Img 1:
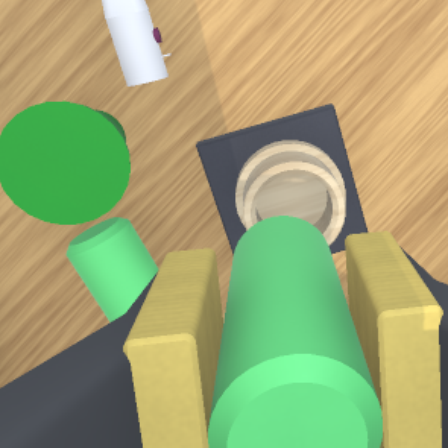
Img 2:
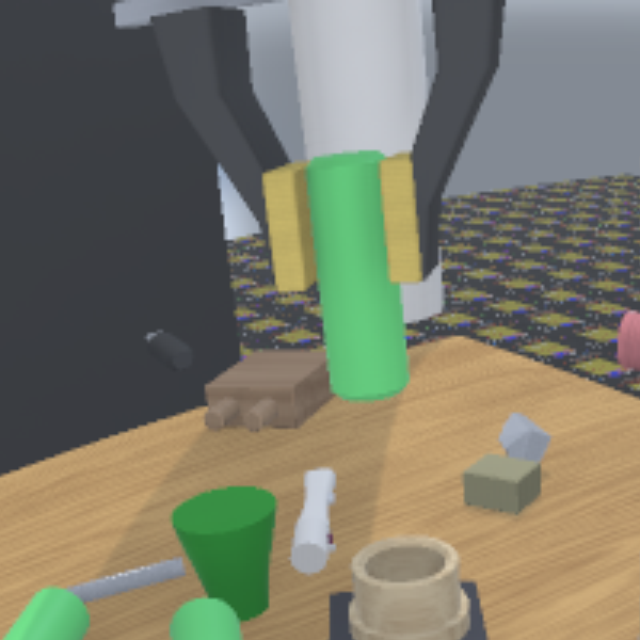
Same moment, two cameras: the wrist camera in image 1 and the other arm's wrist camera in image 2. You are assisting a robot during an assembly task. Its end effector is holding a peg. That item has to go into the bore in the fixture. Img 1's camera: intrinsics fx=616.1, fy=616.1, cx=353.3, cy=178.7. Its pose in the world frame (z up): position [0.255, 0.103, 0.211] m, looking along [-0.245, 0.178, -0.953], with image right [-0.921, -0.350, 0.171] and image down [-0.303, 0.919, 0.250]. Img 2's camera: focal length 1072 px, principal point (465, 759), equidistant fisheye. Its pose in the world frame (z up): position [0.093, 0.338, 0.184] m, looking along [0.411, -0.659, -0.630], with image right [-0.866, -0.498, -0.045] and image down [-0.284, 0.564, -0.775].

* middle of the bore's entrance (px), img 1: (295, 212)
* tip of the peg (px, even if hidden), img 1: (282, 259)
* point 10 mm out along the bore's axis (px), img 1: (298, 224)
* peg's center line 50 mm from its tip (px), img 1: (295, 409)
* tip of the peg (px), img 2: (371, 392)
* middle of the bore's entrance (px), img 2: (404, 559)
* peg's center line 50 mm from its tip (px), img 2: (349, 182)
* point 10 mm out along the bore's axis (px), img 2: (401, 523)
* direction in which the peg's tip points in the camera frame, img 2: [0.07, 0.80, 0.59]
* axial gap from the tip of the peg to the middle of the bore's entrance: 42 mm
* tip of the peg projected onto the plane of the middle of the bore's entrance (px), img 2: (385, 550)
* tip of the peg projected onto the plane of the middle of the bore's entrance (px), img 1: (272, 197)

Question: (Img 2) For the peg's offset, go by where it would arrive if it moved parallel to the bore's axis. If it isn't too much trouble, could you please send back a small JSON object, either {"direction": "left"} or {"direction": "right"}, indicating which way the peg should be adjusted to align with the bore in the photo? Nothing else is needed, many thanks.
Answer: {"direction": "right"}

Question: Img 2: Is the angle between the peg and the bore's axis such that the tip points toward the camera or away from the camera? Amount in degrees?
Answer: toward, 3°

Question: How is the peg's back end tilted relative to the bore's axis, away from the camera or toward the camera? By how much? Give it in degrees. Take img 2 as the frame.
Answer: away, 3°

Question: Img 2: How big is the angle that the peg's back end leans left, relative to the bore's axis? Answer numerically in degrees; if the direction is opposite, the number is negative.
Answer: 1

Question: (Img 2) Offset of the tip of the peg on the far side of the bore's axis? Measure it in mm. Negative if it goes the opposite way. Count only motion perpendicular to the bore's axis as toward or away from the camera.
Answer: 6

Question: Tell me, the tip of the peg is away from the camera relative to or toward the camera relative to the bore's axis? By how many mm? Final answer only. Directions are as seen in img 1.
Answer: toward, 5 mm
